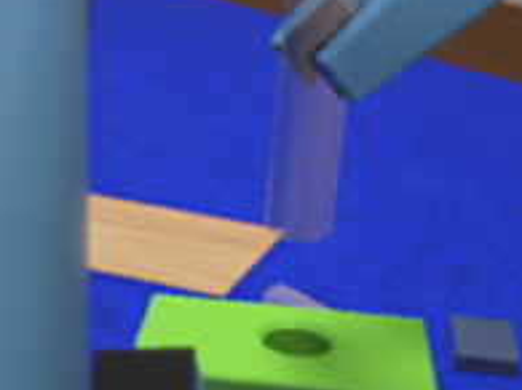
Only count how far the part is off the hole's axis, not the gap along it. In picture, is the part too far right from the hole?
No
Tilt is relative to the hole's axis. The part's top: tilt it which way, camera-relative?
Away from the camera.
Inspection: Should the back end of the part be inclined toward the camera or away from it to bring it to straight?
The back end should be inclined 3° away from the camera.
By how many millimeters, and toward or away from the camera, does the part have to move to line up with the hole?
3.8 mm toward the camera.
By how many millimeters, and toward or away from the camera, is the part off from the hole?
3.8 mm away from the camera.
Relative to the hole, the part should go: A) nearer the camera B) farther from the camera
A
